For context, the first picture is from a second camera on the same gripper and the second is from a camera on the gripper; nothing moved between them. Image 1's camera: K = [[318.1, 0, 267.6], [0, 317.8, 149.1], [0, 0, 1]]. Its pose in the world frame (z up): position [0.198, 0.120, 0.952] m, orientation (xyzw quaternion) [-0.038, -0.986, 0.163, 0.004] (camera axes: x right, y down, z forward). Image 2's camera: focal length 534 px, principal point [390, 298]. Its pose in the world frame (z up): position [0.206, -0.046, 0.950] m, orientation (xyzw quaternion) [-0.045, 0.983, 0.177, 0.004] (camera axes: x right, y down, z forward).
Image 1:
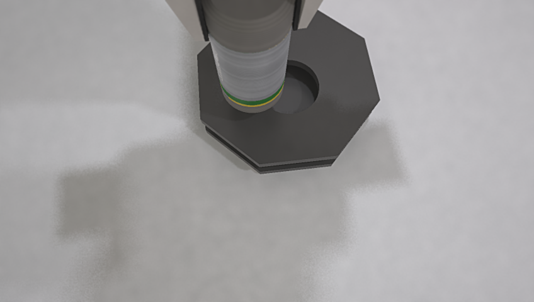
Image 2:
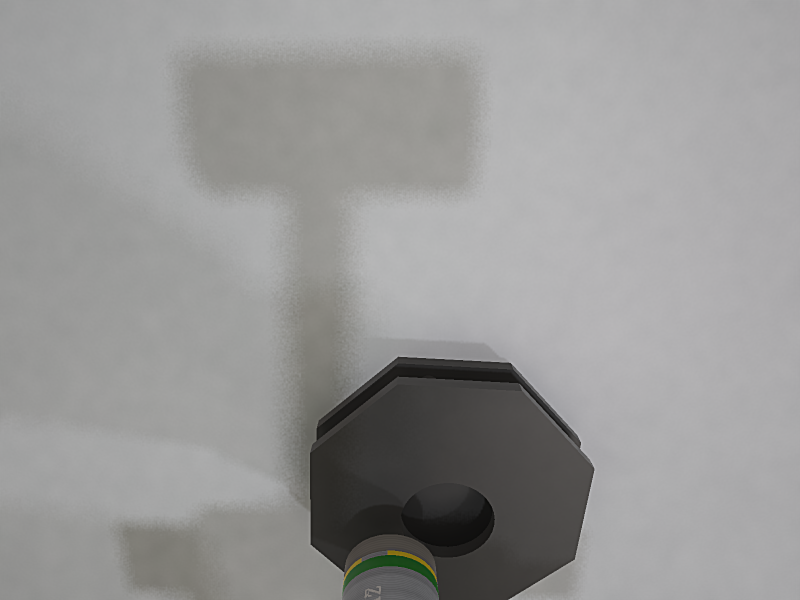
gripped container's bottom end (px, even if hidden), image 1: [252, 87]
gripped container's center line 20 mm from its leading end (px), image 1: [251, 55]
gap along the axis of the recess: 9.8 mm
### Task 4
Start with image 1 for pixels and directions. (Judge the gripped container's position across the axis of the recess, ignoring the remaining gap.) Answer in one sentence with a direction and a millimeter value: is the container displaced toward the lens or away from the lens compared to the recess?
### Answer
It is displaced 6.5 mm toward the lens.
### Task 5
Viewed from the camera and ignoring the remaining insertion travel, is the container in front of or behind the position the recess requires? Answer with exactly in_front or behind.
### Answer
in_front
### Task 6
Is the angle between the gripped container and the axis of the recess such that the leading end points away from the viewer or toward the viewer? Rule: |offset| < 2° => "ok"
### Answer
ok
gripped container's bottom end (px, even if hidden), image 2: [390, 562]
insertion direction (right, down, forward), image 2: [0.02, -0.35, 0.94]
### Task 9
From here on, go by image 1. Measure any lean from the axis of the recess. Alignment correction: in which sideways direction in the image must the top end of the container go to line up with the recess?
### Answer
Left
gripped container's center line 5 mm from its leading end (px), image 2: [390, 579]
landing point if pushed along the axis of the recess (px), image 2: [391, 532]
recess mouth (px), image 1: [288, 86]
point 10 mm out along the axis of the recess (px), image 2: [450, 551]
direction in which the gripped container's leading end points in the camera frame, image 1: [-0.02, 0.31, 0.95]
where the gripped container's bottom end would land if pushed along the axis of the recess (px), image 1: [253, 100]
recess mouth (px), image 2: [447, 521]
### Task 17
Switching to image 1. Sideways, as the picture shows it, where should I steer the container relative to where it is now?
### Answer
Further right
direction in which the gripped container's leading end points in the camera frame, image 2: [0.00, -0.36, 0.93]
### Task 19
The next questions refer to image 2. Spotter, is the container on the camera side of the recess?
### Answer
No
